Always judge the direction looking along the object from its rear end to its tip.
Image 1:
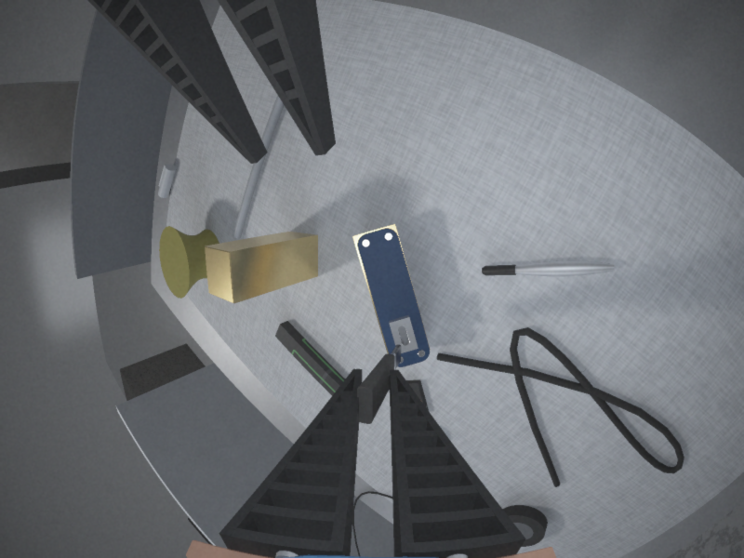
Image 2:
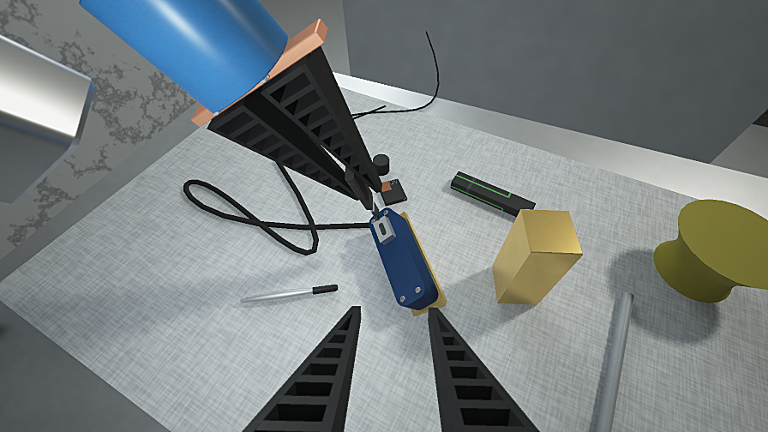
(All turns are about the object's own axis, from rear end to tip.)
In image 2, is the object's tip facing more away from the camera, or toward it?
away
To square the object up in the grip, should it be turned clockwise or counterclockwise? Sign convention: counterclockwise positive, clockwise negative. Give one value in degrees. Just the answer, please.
-1
